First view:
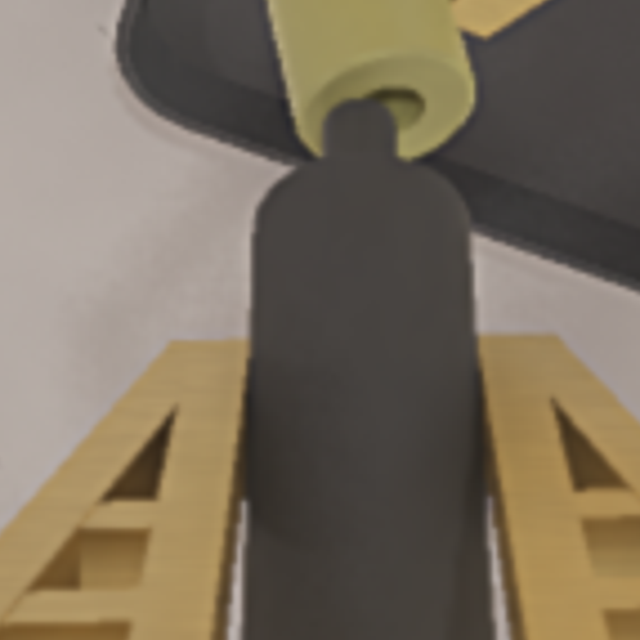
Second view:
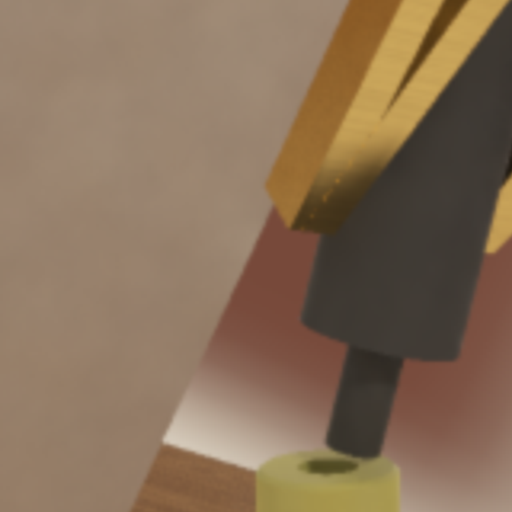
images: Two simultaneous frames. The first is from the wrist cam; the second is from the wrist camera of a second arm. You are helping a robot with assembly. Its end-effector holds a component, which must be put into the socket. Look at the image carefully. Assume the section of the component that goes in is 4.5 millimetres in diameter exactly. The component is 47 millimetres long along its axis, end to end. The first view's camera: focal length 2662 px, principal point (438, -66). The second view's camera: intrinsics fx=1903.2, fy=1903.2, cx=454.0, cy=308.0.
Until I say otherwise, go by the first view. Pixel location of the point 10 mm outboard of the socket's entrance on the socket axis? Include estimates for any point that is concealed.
(421, 241)
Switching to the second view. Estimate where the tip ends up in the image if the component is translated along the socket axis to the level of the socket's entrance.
(352, 463)
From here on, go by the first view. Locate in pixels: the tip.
(359, 124)
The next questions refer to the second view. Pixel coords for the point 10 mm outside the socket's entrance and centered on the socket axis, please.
(327, 340)
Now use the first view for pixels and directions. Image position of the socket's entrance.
(387, 111)
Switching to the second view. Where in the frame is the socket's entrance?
(327, 466)
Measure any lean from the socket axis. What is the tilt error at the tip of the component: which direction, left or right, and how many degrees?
Left, 14°
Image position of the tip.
(352, 449)
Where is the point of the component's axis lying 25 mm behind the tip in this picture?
(427, 139)
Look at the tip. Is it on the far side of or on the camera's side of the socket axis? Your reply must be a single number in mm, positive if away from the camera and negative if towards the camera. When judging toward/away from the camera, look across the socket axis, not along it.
0.8
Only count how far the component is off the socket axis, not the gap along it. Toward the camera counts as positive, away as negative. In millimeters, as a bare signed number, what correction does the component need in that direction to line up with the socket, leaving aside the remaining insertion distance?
0.8
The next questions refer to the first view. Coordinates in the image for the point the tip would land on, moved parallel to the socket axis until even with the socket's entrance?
(356, 110)
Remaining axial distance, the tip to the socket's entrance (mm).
1.1 mm
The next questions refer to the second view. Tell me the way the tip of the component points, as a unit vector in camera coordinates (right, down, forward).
[-0.24, 0.96, 0.16]
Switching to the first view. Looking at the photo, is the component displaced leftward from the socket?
Yes
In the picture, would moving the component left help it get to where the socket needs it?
No
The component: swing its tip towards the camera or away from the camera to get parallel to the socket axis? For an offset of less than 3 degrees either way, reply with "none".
towards
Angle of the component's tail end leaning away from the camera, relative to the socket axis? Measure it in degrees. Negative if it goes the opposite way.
-10
